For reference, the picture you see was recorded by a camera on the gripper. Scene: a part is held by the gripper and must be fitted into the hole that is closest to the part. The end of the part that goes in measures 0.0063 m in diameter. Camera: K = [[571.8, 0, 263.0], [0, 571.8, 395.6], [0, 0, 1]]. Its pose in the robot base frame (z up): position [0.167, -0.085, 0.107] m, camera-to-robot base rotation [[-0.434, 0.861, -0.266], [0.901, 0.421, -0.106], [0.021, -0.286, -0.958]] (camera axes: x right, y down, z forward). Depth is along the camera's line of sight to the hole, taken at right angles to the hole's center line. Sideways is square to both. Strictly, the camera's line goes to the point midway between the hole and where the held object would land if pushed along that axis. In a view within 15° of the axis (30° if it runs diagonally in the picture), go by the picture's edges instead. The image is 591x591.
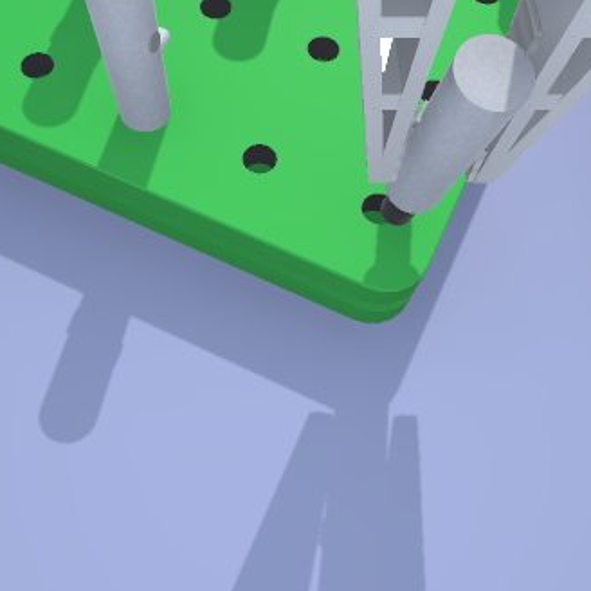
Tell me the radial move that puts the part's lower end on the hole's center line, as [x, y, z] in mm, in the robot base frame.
[0.7, -3.1, 0.0]

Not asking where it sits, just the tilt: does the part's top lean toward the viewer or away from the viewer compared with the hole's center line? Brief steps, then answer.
Lower end at [396, 210]
30 mm back along its center line: [470, 106]
If it were straight, that would be at [450, 79]
The difference has a component of 16.8 px toward the viewer
At about 5.84 px/mm, that's 16.8 / 5.84 = 2.9 mm
Its top leans asin(2.9 / 30) = 6° that way, so its lower end points away from the viewer
Answer: Toward

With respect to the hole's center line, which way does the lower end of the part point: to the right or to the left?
Left

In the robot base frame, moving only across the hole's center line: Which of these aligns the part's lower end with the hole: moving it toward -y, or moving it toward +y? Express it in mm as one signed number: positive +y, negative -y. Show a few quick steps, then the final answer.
Move to the right ≈ -3.1 mm, along [-0.07, 1.00, 0.00]
Move away from the viewer ≈ -0.4 mm, along [-1.00, -0.07, 0.00]
y: -3.1 × 1.0 + -0.4 × -0.07 = -3.1 mm
Answer: -3.1

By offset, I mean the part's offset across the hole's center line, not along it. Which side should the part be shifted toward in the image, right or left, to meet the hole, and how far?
Left, 3.1 mm

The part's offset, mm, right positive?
3.1 mm

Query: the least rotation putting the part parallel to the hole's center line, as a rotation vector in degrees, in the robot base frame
[8, -5, 0]

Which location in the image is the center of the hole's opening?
[379, 208]

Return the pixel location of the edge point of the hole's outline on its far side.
[384, 194]

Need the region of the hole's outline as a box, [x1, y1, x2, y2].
[361, 193, 396, 224]

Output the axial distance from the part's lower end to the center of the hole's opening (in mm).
0.6 mm

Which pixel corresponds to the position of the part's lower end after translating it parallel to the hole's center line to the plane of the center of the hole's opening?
[395, 212]

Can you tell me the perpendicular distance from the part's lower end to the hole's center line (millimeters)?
3.2 mm
